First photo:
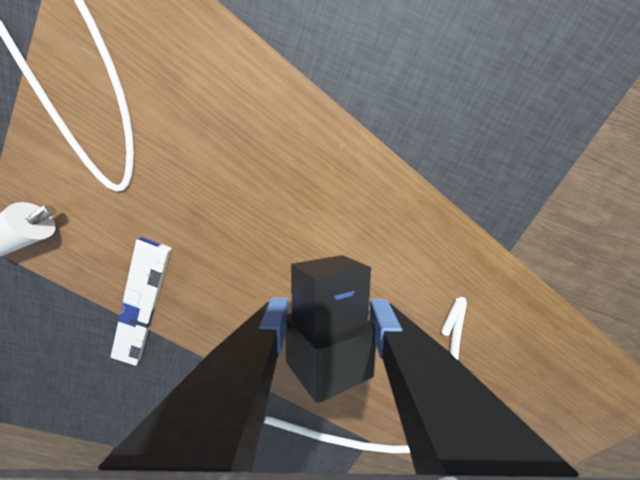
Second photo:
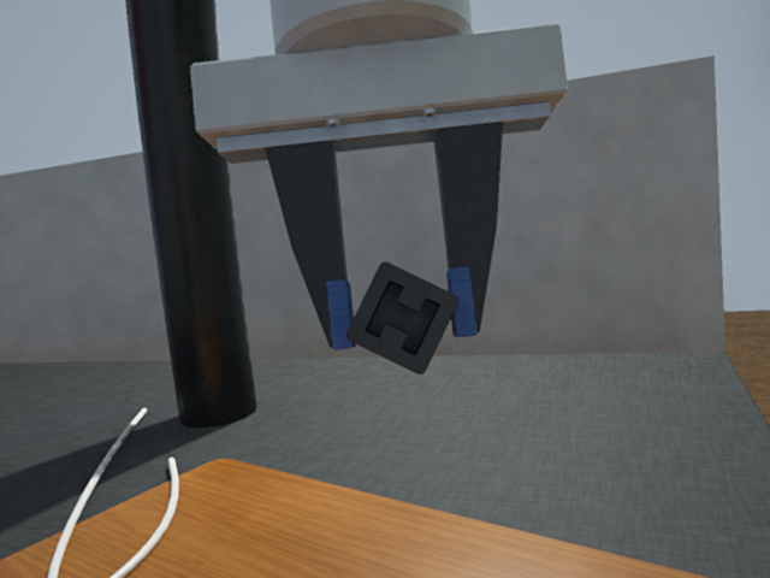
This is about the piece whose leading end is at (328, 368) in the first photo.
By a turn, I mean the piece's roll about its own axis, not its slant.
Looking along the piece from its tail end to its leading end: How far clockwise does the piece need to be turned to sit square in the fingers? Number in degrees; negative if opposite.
32
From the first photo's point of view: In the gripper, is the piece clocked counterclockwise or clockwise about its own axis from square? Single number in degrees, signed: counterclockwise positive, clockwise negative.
32
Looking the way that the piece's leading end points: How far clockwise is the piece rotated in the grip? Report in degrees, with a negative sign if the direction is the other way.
-32
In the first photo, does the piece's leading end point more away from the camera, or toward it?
Away
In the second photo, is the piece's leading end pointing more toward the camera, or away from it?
Toward
